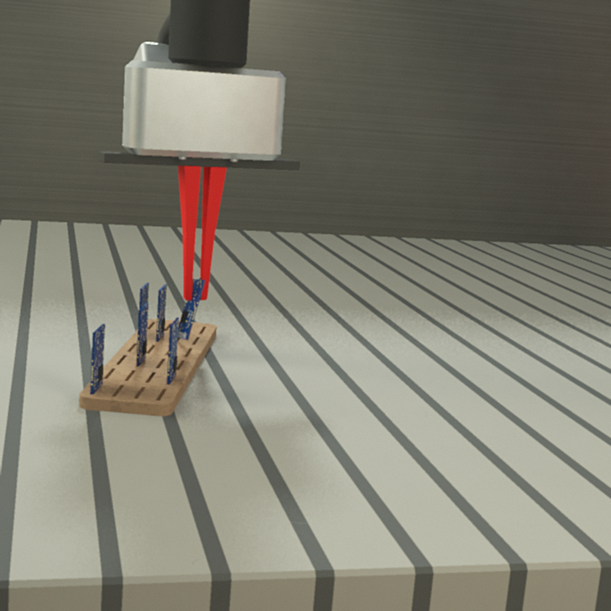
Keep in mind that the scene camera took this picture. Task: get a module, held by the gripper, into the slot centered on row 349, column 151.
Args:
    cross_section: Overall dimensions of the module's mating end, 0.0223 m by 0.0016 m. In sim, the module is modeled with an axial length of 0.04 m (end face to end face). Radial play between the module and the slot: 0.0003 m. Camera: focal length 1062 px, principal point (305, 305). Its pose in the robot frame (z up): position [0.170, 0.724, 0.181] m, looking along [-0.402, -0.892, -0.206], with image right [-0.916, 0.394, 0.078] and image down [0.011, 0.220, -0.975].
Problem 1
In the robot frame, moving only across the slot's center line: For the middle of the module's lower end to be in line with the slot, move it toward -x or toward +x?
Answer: +x
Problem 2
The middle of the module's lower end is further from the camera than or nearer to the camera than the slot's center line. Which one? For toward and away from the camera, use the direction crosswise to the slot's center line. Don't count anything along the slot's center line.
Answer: Further
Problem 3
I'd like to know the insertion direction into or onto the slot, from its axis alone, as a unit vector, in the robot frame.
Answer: [0.00, 0.00, -1.00]
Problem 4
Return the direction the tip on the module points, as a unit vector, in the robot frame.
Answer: [0.29, 0.17, -0.94]
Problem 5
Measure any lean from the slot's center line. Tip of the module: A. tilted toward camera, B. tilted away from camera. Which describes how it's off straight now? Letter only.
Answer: A
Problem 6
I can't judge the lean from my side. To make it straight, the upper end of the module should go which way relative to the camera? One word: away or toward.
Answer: toward
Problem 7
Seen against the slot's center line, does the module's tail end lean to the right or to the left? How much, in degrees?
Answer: 13 degrees right
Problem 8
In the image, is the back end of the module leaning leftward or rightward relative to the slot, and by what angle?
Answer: Rightward, 13°
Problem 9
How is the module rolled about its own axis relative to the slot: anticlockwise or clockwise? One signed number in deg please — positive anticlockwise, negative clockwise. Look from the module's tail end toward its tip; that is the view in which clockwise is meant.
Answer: 26
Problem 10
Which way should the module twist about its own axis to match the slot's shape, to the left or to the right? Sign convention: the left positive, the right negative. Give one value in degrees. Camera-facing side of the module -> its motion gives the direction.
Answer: 26
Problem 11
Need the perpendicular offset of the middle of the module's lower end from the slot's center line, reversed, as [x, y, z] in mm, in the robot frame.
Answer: [23.3, 11.0, 0.0]
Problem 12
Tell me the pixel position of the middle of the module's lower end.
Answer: (181, 338)
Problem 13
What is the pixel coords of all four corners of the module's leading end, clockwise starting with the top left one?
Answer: (175, 336), (185, 339), (188, 340), (177, 337)
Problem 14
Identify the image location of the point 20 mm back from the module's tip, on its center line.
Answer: (190, 309)
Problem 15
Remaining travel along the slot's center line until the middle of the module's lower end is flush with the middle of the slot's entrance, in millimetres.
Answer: 4 mm
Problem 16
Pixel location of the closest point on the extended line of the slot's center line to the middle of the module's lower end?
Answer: (151, 343)
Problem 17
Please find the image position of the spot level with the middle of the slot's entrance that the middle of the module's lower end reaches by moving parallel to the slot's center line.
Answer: (181, 343)
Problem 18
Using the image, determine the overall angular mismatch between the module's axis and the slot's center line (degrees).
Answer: 19
